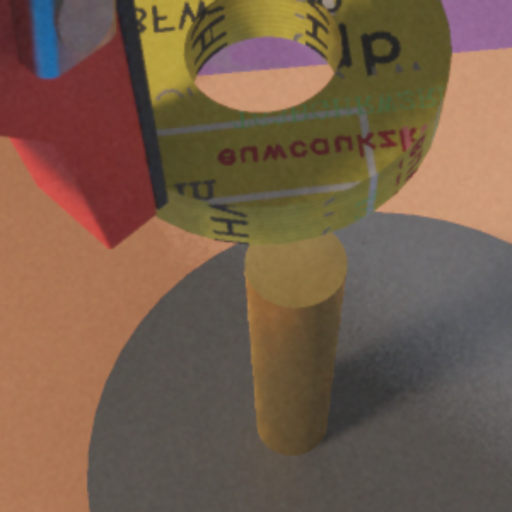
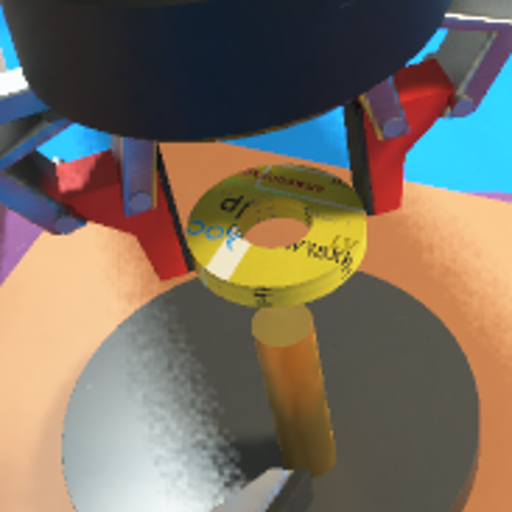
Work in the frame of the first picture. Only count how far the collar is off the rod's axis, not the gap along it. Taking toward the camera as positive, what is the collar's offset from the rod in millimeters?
-1.0 mm

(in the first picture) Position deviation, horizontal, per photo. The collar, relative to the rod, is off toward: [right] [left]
Left

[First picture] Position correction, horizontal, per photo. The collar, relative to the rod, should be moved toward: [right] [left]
Right

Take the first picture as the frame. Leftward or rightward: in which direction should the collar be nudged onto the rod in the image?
Rightward

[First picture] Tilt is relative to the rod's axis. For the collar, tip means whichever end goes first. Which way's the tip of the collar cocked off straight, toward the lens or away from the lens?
Away
